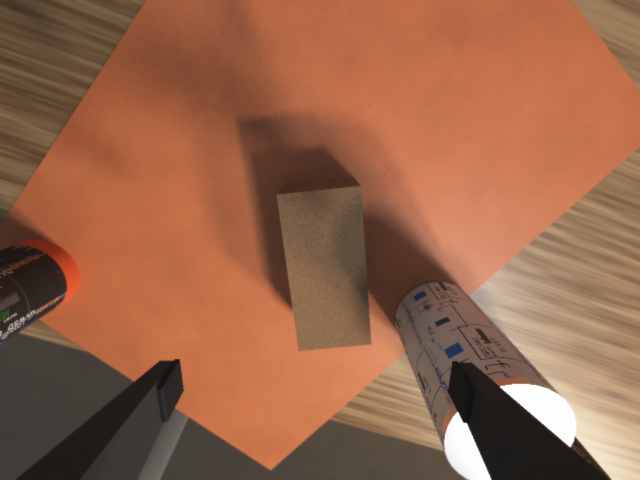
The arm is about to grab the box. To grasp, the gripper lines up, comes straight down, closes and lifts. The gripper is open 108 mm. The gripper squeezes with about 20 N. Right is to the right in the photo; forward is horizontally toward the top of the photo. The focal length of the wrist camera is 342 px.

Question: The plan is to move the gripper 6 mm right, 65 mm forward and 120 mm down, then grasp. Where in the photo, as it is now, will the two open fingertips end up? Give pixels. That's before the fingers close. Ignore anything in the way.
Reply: (247, 175) and (405, 177)

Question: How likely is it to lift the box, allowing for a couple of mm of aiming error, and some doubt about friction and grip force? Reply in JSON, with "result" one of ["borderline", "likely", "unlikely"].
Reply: {"result": "borderline"}

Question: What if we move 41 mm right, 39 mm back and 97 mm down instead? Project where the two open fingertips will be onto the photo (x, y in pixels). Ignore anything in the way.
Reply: (298, 328) and (450, 329)

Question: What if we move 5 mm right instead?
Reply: (193, 374) and (460, 376)

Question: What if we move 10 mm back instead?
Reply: (185, 394) and (446, 396)

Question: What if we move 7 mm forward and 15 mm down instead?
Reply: (193, 337) and (438, 338)
